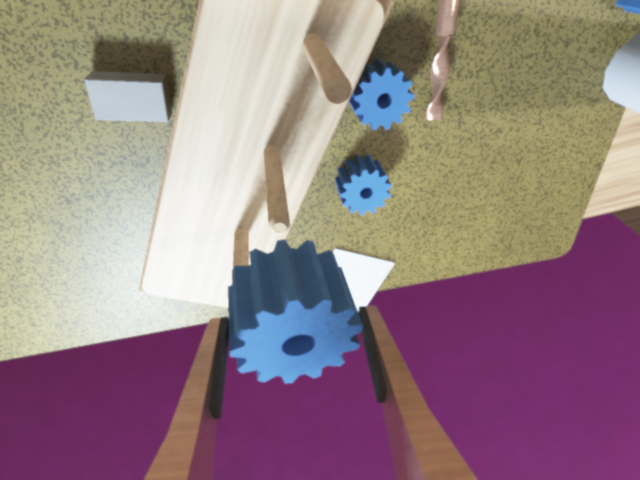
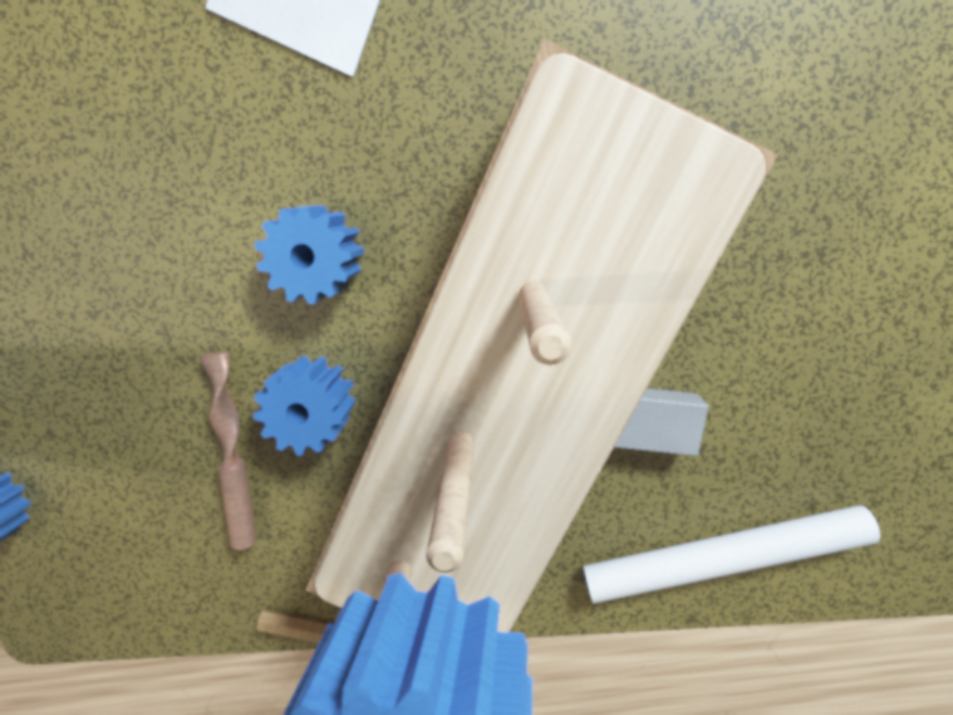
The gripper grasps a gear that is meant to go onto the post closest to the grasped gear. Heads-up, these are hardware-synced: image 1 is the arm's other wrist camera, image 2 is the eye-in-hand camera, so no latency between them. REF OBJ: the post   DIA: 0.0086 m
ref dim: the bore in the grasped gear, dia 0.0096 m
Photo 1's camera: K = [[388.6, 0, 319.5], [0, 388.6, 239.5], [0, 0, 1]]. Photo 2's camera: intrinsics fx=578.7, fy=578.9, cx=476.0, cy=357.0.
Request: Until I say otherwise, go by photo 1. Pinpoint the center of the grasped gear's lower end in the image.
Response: (286, 283)
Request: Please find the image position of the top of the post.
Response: (279, 228)
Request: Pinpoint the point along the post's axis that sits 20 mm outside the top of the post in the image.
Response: (283, 263)
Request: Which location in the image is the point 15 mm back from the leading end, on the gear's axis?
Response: (293, 319)
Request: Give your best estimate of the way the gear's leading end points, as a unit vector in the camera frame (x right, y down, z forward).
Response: [-0.21, -0.63, 0.75]
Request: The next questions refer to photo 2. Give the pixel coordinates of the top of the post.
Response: (443, 561)
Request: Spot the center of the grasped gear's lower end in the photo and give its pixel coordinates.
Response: (426, 665)
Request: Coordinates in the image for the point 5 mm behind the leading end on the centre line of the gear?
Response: (420, 688)
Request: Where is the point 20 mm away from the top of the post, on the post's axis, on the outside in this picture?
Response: (434, 624)
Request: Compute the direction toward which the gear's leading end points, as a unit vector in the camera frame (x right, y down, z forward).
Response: [0.10, -0.24, 0.97]
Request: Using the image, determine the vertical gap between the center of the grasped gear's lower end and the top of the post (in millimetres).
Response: 30.1
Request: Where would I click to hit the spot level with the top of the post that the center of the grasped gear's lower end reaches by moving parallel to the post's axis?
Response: (442, 561)
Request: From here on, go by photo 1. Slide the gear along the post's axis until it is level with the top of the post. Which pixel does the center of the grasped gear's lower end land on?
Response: (280, 228)
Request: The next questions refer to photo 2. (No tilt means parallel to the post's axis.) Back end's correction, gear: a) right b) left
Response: a
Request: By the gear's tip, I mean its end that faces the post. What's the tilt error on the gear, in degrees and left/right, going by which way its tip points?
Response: 3.8° right
